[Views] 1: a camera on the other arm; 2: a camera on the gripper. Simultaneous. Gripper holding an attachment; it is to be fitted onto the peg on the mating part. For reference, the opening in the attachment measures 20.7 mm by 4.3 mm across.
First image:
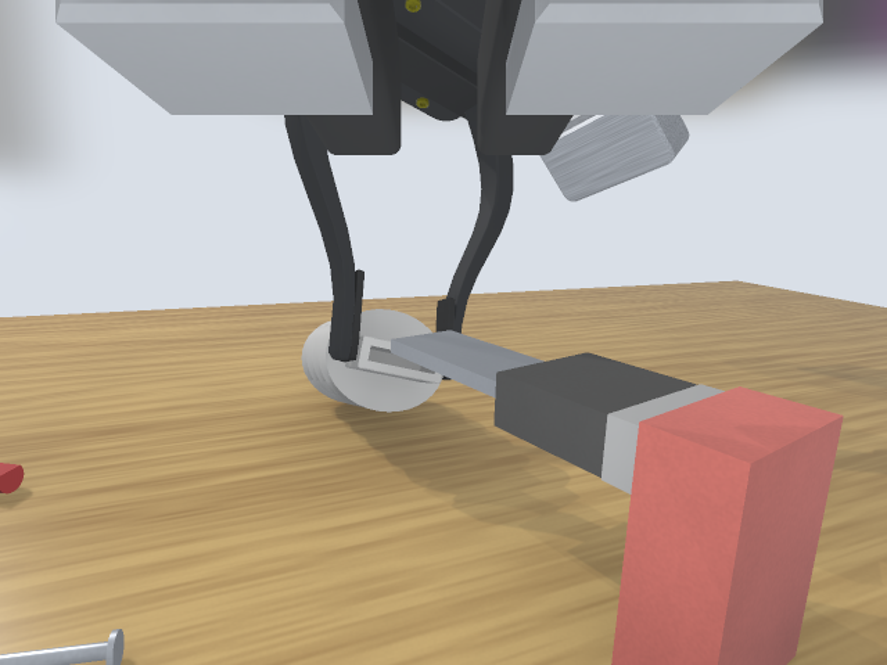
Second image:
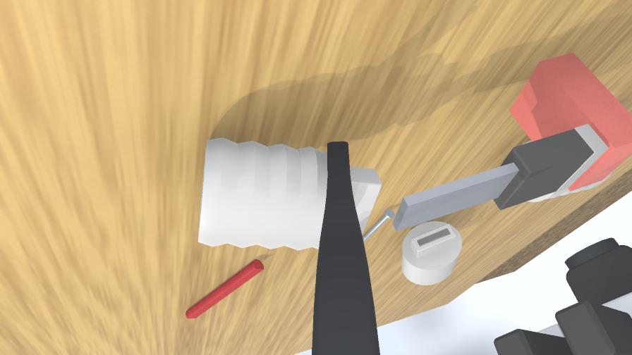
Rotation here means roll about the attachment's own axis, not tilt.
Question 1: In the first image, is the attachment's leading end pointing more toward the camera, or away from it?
toward
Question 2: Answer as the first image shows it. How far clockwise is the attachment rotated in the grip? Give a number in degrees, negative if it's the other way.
2
